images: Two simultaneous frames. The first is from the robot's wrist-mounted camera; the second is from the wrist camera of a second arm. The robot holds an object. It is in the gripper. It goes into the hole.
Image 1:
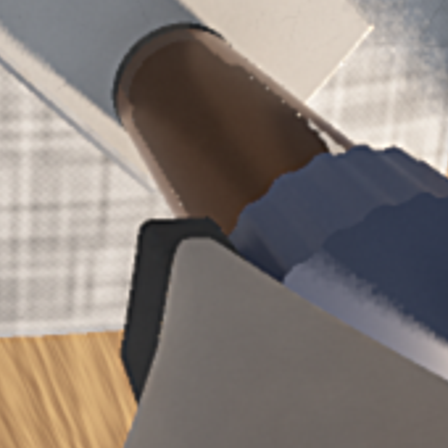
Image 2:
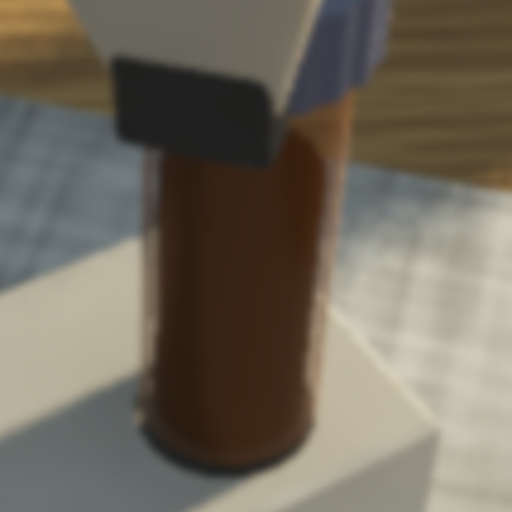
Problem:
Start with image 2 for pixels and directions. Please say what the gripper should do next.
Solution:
It's lined up and straight, so guide it straight in.
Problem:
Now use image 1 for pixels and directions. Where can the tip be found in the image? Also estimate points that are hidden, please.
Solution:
[181, 92]
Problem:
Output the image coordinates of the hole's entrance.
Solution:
[178, 88]
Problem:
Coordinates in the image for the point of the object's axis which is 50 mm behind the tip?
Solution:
[274, 201]
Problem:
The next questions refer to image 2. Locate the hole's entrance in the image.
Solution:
[225, 406]
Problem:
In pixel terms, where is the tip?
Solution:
[228, 399]
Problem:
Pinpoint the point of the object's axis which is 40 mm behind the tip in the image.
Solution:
[240, 205]
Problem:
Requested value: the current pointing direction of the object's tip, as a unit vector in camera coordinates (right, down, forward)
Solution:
[-0.04, 0.70, 0.72]
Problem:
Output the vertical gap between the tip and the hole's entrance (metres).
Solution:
0.0015 m
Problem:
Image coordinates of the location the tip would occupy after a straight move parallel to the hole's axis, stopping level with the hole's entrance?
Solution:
[228, 406]
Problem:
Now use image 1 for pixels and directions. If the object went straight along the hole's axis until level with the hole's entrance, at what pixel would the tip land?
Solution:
[179, 89]
